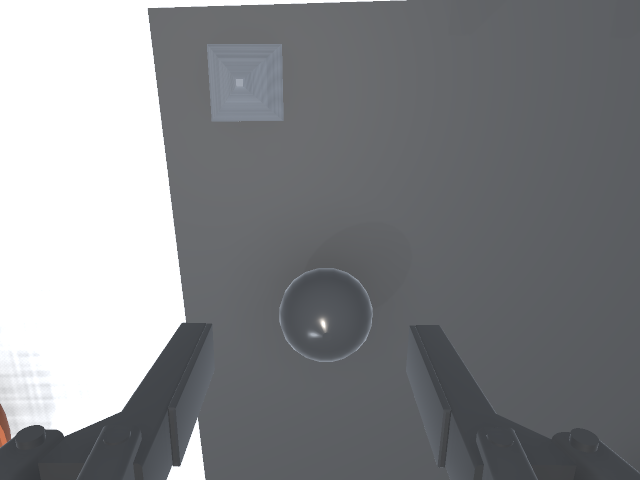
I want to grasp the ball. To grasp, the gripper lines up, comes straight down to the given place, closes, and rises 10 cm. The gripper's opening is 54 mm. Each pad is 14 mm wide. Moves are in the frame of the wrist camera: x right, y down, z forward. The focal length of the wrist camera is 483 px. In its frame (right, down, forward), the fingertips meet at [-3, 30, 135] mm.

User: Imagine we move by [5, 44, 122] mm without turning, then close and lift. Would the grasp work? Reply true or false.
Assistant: false

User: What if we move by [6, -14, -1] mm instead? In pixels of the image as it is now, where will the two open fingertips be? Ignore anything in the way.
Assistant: [233, 297] and [428, 299]

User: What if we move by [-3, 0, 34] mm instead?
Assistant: [228, 324] and [382, 326]

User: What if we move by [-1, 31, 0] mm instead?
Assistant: [211, 456] and [405, 457]
